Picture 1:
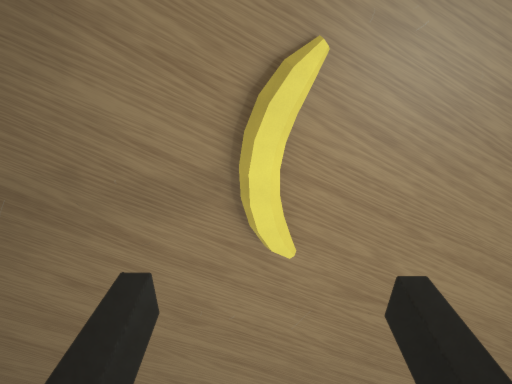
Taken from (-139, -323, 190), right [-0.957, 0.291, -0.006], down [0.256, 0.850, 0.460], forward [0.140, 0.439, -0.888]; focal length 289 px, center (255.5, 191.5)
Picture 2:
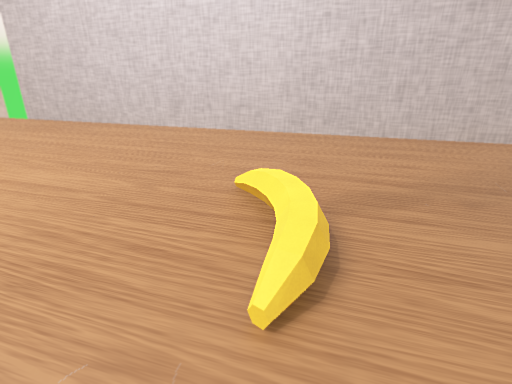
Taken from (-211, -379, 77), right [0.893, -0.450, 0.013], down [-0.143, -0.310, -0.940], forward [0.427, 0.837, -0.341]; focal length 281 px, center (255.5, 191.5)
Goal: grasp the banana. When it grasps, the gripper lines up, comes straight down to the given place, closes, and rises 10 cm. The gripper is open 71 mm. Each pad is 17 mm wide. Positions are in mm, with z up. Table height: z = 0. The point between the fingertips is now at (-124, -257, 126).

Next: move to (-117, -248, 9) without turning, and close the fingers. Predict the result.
It's held firmly, and lifts cleanly.

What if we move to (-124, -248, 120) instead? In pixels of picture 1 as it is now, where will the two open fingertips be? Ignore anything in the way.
(172, 298) and (385, 301)

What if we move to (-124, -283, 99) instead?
(146, 180) and (351, 183)

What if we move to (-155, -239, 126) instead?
(272, 311) and (498, 314)

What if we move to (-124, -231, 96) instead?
(203, 279) and (366, 281)

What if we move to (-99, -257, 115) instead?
(102, 282) and (304, 285)

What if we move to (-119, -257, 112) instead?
(157, 265) and (360, 267)
